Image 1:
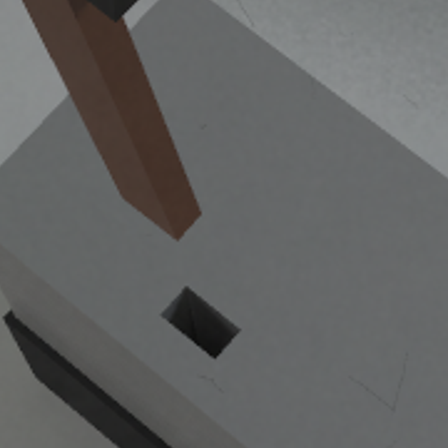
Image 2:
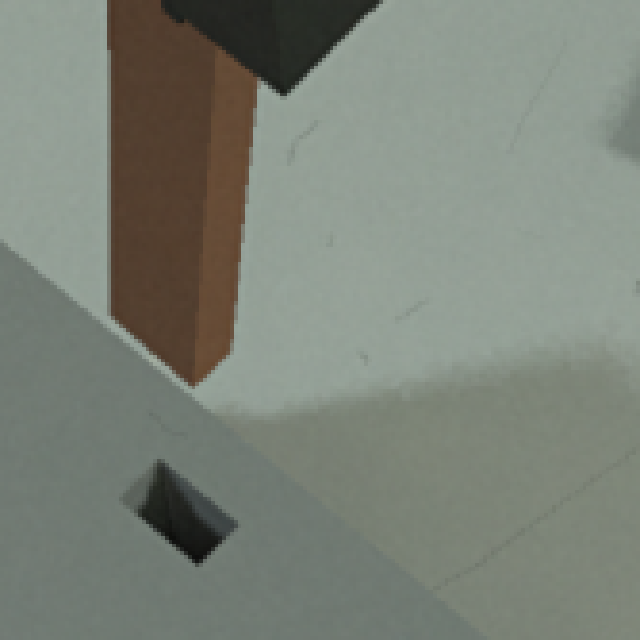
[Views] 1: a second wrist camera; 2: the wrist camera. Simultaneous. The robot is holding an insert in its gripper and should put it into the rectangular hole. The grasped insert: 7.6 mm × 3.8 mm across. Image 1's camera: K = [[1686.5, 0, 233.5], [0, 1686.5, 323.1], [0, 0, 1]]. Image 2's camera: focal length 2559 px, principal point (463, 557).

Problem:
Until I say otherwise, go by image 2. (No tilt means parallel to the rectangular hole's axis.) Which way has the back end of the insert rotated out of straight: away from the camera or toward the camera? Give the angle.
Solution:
Toward the camera, 2°
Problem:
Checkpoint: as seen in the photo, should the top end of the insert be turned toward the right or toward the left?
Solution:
left
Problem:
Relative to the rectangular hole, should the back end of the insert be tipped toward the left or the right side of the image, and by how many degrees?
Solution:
Toward the left side, 5 degrees
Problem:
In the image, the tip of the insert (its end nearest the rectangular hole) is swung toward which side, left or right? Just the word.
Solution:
left
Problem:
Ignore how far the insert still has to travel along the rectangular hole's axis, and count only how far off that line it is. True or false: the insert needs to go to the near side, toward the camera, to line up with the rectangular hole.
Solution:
False
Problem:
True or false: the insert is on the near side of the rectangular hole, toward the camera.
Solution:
True
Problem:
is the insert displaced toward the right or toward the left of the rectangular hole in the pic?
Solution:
toward the right
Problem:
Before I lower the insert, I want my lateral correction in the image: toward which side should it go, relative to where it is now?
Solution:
The left.
